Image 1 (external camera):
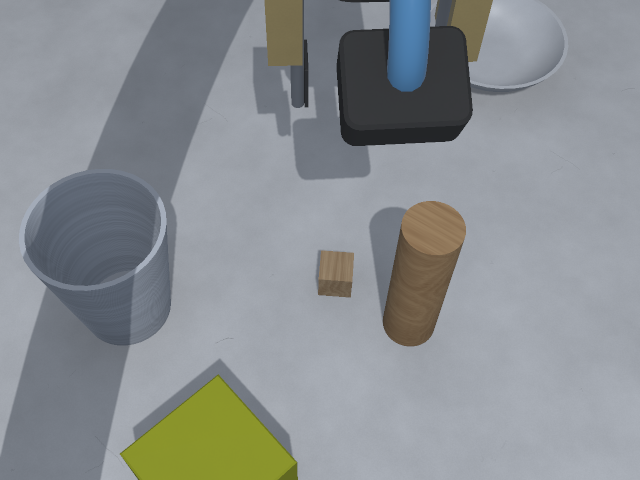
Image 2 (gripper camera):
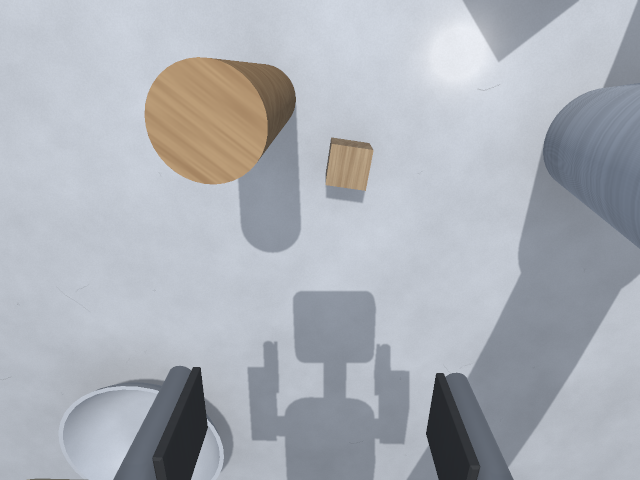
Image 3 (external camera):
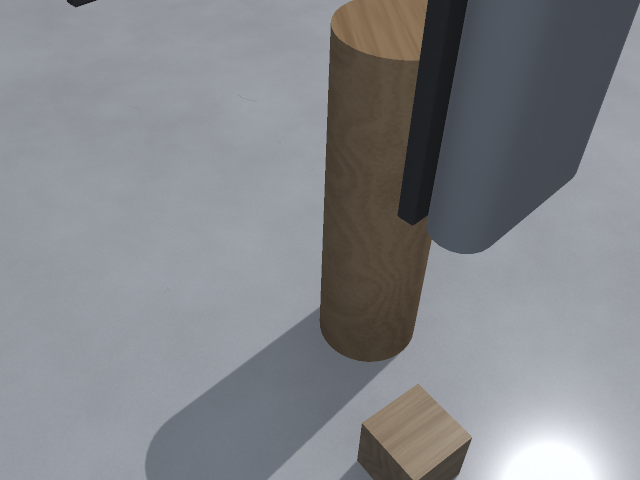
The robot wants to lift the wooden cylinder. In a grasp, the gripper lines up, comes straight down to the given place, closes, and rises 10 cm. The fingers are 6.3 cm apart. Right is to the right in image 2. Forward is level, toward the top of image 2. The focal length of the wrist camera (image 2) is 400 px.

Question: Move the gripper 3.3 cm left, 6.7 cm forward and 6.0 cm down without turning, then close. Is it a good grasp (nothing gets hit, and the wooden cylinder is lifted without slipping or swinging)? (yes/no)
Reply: yes

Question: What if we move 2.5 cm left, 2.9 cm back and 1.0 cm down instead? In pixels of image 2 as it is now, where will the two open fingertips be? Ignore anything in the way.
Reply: [148, 441] and [339, 446]

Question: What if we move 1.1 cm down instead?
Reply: [215, 369] and [421, 375]

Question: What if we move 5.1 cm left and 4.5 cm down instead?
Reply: [105, 308] and [269, 312]

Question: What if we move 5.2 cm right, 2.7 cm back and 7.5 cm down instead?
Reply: [363, 323] and [495, 326]
